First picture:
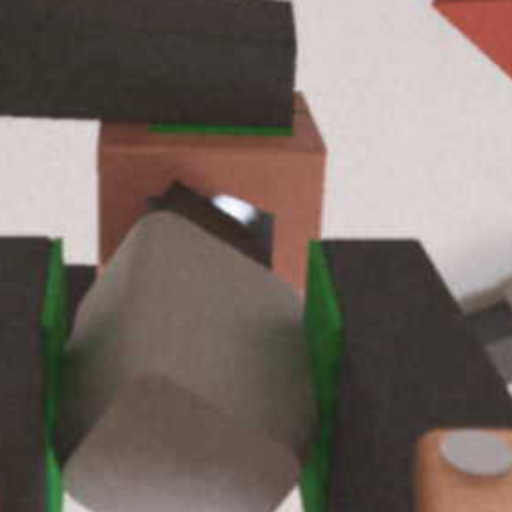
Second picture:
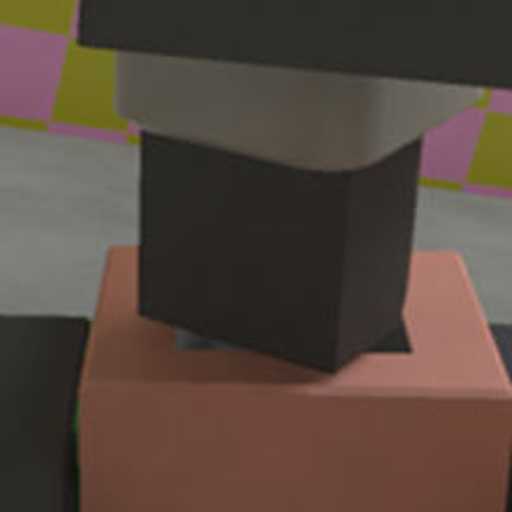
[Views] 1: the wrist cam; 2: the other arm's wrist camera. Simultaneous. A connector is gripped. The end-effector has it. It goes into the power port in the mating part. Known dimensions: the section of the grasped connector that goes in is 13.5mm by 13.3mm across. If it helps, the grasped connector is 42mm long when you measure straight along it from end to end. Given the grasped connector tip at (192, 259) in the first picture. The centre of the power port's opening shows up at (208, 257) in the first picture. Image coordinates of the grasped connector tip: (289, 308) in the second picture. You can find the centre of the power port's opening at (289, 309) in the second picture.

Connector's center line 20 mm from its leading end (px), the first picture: (187, 346)
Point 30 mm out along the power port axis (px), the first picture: (226, 391)
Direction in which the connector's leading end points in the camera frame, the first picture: [0.08, -0.43, 0.90]
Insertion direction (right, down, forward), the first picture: [0.02, -0.41, 0.91]
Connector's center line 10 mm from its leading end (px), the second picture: (299, 153)
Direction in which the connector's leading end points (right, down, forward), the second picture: [-0.03, 0.89, 0.45]
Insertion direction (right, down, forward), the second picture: [-0.01, 0.92, 0.40]
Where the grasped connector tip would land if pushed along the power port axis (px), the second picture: (289, 319)
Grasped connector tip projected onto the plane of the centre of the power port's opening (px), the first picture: (192, 256)
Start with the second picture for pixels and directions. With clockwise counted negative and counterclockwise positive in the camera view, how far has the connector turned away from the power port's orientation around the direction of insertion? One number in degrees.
-32°
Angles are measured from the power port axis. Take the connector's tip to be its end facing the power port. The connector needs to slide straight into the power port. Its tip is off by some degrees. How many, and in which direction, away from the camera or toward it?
3 degrees, away from the camera.
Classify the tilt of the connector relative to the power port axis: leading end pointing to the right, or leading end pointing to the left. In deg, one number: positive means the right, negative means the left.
-1
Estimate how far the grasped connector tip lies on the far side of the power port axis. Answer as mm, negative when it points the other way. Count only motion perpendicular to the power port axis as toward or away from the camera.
-1.8
